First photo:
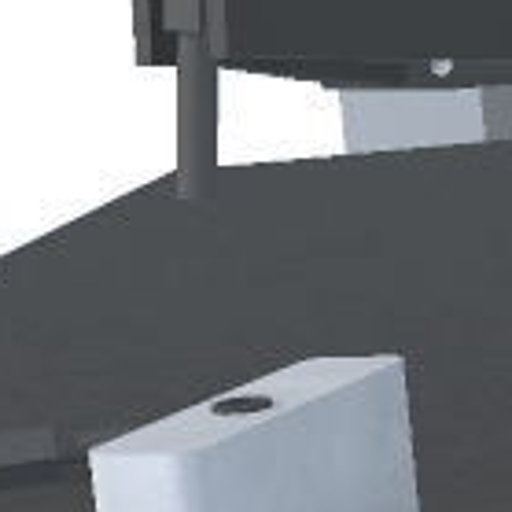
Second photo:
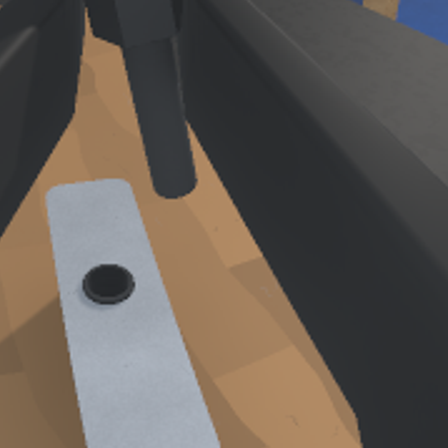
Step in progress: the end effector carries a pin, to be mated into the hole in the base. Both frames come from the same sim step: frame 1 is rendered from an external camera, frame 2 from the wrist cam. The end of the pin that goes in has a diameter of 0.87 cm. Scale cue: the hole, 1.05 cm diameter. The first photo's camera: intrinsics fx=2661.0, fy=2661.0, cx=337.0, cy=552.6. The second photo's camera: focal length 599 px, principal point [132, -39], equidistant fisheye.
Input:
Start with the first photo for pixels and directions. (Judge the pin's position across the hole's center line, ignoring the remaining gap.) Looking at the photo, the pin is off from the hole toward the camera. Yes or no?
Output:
No
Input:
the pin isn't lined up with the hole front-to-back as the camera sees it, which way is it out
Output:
back, away from the camera
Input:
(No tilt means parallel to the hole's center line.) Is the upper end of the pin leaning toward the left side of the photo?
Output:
No
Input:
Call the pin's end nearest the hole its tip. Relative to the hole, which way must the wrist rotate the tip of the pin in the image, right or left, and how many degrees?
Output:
Right, 8 degrees
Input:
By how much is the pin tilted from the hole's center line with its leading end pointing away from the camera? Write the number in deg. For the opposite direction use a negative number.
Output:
+7
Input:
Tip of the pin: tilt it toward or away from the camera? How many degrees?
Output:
Toward, 7°
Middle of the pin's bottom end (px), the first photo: [196, 195]
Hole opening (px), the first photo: [241, 401]
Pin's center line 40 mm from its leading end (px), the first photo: [199, 5]
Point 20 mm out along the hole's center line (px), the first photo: [229, 307]
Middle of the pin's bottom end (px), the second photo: [175, 183]
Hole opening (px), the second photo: [108, 281]
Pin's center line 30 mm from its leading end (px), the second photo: [147, 52]
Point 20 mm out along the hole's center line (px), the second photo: [104, 227]
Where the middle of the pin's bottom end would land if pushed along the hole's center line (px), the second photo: [170, 311]
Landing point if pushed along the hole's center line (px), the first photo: [220, 389]
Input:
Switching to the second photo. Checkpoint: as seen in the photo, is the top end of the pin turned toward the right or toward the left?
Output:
left
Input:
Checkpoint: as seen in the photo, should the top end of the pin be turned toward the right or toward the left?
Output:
right
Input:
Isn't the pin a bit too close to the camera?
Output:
Yes
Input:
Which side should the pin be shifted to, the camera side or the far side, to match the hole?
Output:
The far side, 10.0 mm.
